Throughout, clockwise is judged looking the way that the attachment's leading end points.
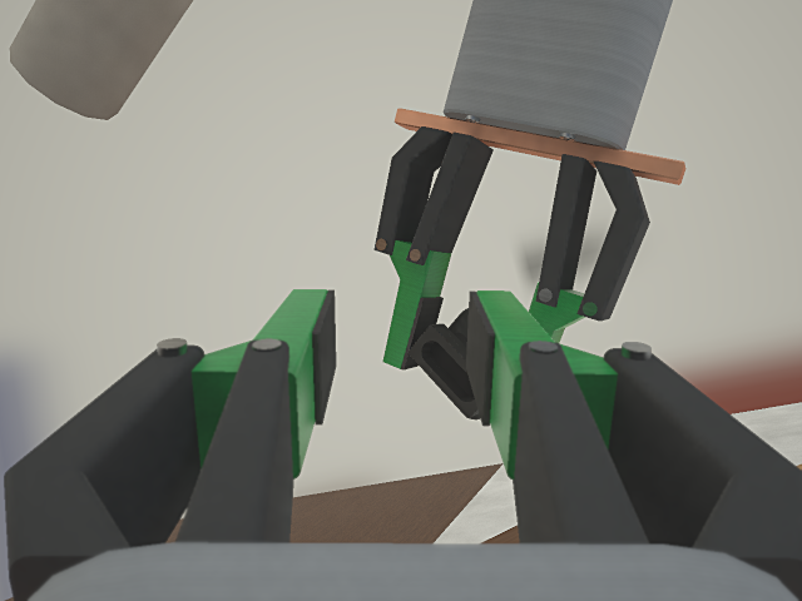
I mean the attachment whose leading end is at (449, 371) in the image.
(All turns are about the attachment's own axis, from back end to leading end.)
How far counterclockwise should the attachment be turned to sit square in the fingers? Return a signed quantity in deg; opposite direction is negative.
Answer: -25.5
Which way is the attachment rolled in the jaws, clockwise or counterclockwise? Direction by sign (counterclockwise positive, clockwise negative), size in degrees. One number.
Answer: 25.5
